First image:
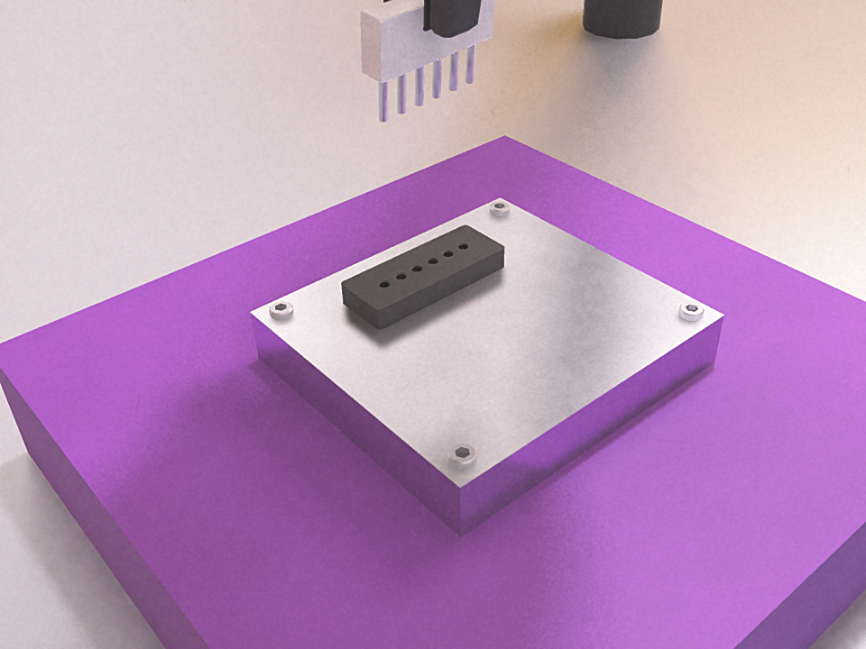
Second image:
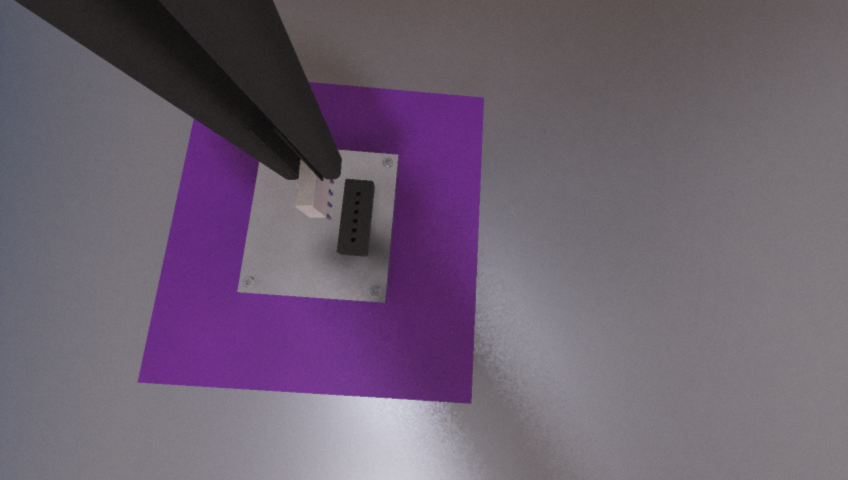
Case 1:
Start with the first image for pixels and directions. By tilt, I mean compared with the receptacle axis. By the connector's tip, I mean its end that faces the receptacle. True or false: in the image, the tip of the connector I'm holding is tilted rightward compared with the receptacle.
False
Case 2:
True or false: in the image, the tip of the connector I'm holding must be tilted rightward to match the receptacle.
True
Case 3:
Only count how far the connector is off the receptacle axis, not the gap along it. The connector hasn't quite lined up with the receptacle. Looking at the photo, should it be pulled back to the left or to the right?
It should be pulled back to the left.
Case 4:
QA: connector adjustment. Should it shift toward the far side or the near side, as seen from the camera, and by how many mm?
Far side, 2.4 mm
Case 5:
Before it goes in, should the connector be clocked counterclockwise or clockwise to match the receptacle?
clockwise
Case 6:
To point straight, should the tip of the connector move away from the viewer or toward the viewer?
toward
